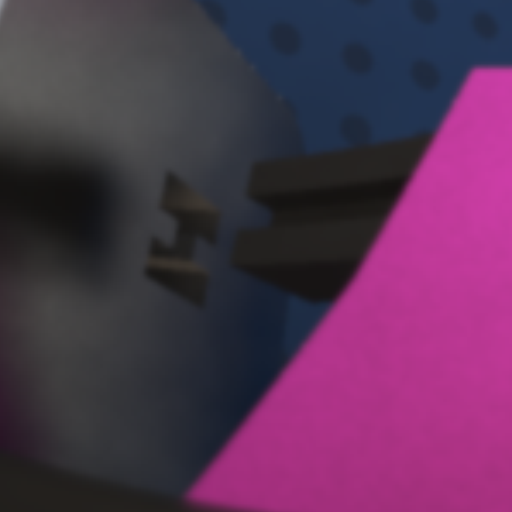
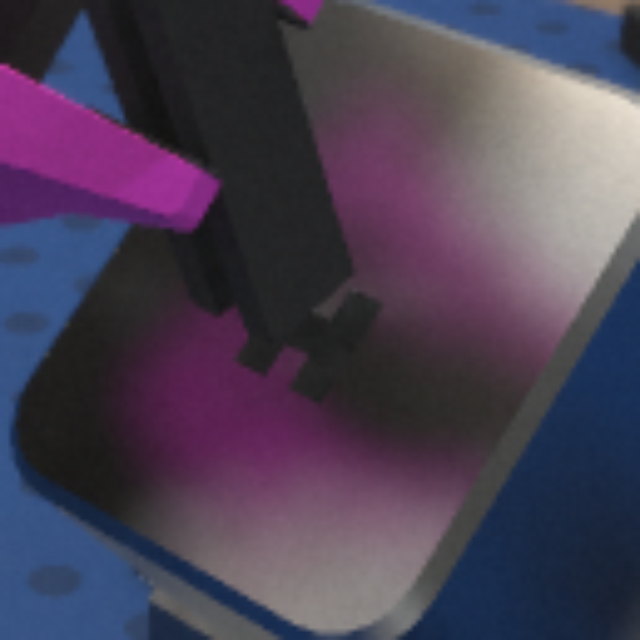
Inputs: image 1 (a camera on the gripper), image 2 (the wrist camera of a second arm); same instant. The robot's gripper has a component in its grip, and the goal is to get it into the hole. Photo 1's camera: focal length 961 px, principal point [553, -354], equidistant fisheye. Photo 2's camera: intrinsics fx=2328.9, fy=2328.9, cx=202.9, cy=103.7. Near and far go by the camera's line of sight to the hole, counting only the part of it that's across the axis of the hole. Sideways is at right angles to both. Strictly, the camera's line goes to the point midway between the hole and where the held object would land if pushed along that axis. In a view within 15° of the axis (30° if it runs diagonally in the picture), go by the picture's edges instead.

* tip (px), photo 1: [281, 234]
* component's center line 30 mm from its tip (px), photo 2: [201, 74]
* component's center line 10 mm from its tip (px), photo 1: [348, 228]
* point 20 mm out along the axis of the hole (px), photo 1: [343, 252]
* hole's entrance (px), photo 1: [185, 241]
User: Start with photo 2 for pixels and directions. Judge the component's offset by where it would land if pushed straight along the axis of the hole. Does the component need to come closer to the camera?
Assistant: No.
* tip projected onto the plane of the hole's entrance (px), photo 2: [320, 338]
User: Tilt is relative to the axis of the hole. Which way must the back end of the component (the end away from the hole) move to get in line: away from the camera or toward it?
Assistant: Toward it
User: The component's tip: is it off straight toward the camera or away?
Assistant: Toward, by 6.9°.
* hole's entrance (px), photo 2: [308, 332]
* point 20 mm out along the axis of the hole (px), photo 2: [228, 249]
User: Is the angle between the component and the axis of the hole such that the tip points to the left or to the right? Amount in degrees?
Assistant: left, 18.6°
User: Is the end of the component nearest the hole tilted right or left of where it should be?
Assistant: left
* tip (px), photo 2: [273, 288]
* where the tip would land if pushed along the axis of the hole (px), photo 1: [188, 227]
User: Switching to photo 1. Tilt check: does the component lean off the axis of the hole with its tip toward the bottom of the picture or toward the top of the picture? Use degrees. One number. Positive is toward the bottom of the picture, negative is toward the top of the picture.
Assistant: 5.1
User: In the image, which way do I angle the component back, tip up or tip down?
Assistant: Tip up
